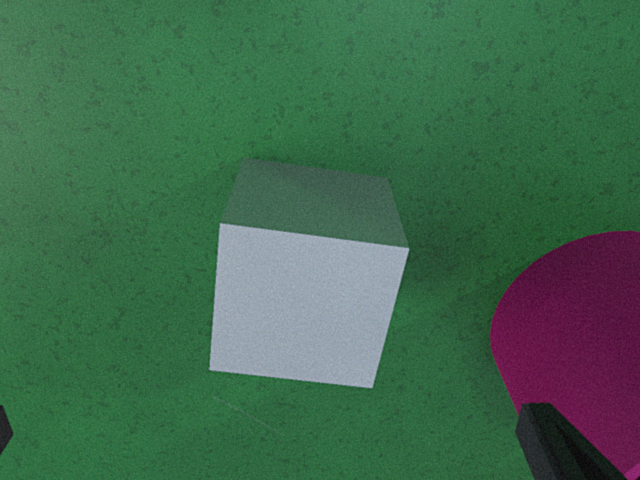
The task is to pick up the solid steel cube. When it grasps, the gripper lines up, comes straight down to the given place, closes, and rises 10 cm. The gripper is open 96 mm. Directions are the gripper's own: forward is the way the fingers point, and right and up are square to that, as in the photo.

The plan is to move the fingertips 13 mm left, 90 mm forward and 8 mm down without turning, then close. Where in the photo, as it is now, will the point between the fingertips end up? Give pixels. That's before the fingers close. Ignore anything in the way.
[250, 233]

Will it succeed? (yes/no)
yes

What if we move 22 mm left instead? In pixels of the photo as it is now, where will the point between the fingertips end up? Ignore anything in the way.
[148, 418]

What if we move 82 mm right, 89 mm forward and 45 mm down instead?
[508, 321]

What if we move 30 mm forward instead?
[274, 322]

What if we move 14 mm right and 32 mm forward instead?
[333, 315]

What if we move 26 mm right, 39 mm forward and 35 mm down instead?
[374, 400]
